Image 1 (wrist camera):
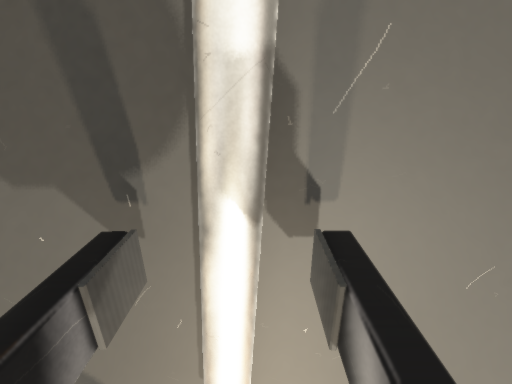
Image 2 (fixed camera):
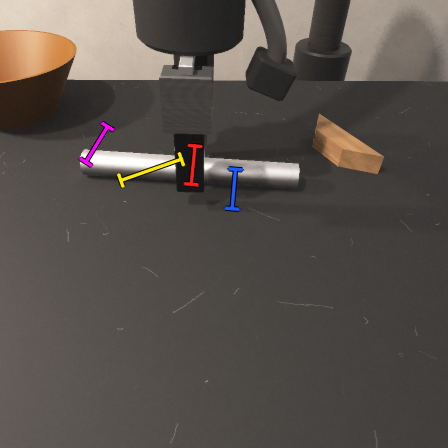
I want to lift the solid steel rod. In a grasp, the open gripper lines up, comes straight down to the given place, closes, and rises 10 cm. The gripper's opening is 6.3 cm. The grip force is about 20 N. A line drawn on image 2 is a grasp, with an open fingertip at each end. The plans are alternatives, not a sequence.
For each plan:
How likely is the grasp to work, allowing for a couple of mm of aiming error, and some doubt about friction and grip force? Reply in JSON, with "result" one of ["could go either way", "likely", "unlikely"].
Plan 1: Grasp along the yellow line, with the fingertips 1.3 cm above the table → {"result": "unlikely"}
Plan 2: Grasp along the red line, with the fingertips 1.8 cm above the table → {"result": "unlikely"}
